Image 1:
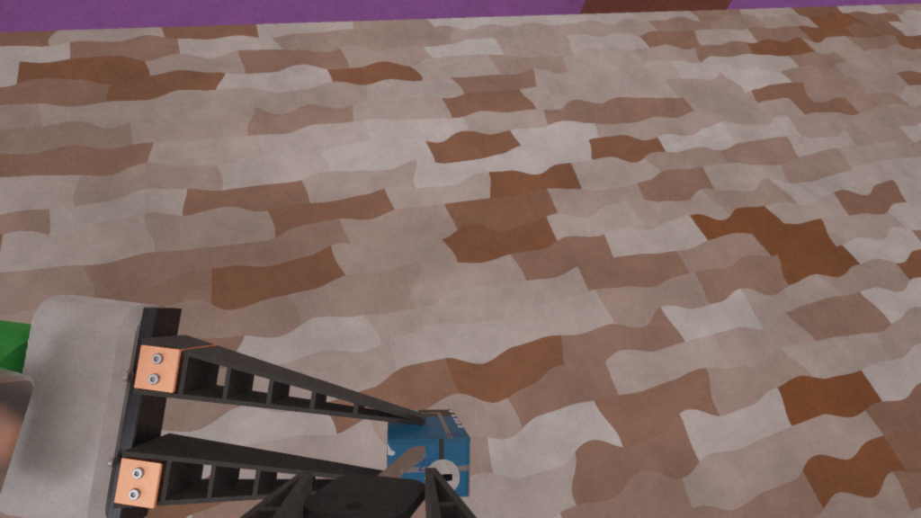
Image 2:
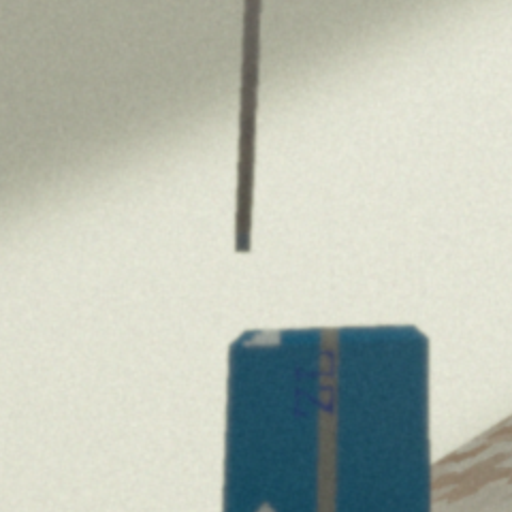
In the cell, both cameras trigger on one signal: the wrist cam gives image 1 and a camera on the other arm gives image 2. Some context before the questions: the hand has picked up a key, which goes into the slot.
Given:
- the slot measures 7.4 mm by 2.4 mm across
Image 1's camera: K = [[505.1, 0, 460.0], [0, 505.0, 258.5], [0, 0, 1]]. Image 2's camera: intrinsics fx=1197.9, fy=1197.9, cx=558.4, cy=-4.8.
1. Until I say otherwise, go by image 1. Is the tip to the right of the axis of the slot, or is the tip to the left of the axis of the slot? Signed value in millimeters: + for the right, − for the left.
-4.1
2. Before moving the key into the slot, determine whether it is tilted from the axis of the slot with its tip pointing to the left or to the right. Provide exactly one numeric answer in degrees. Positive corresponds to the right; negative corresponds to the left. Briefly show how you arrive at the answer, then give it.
Tip at (421, 448)
50 mm back along its center line: (360, 505)
If it were straight, that would be at (435, 504)
The difference has a component of 73.7 px to the left
At about 4.14 px/mm, that's 73.7 / 4.14 = 17.8 mm
Its rear end leans asin(17.8 / 50) = 21° that way, so its tip points to the right
=> 21
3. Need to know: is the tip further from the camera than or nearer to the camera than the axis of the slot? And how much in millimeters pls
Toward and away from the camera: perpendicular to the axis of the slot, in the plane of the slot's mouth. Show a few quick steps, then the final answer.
Image 1: tip at (421, 448), slot at (442, 477)
Image 2: tip at (242, 250), slot at (349, 326)
Let g be the gap along the axis, d the offset away from image 1's camera, and s the offset to the right in image 1
s ≈ -4.1 mm
In image 1 it looks -11.0 mm out along the axis: 0.32 g + 0.95 d + 0.03 s = -11.0
In image 2 it looks 8.8 mm out along the axis: 1.0 g = 8.8
Solving: g = 8.8 mm, d = -14.4 mm
=> Nearer, 14.4 mm
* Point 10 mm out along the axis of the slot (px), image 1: (445, 487)
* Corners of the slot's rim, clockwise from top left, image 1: (432, 474), (452, 473), (452, 480), (432, 481)
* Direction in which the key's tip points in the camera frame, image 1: [0.23, 0.08, 0.97]
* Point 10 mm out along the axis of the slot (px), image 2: (350, 242)
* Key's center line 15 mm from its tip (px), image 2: (248, 122)
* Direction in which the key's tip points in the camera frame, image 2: [-0.07, 0.99, 0.10]
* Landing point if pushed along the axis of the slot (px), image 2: (239, 329)
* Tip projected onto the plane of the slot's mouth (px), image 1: (420, 442)
